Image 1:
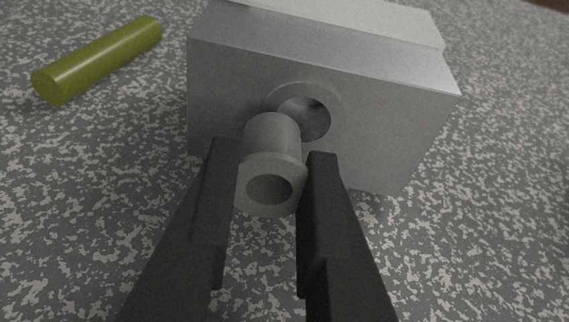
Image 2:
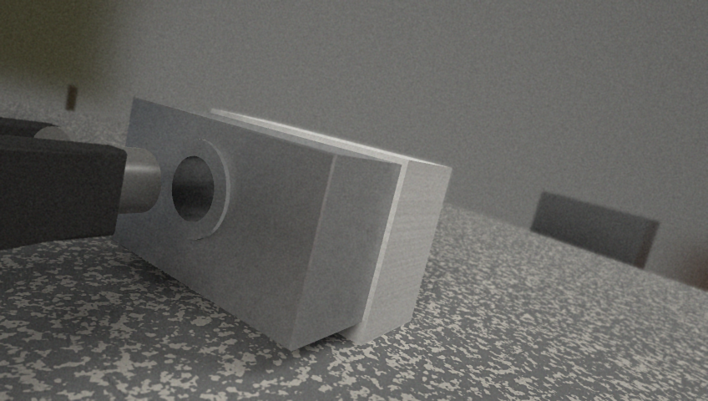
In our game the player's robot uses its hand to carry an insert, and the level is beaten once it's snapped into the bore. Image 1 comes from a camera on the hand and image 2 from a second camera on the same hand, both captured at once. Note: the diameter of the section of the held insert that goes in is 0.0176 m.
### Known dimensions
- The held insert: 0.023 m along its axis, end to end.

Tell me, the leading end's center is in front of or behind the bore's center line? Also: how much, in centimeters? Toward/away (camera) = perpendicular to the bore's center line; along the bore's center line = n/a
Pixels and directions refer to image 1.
in front, 0.03 cm
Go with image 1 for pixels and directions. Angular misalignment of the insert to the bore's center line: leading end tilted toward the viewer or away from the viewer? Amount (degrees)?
toward, 1°
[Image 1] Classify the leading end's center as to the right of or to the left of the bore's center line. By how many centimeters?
left, 0.90 cm
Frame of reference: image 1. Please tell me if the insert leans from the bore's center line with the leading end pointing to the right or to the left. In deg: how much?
left, 5°
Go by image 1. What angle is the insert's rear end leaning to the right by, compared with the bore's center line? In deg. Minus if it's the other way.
5
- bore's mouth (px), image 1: [302, 120]
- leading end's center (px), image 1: [272, 135]
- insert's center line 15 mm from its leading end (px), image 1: [270, 169]
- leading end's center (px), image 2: [139, 180]
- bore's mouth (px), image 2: [192, 188]
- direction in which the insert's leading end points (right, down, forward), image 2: [0.47, -0.02, 0.88]
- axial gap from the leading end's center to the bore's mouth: 1.02 cm
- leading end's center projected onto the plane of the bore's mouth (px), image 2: [172, 182]
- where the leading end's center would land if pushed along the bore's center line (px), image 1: [276, 116]
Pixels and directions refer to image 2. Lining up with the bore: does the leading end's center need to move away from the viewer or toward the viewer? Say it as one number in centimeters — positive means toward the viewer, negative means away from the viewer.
0.88
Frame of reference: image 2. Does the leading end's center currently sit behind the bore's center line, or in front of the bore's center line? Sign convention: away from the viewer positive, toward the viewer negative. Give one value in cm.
0.88
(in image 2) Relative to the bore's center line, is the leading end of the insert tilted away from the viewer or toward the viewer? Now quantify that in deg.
away, 5°
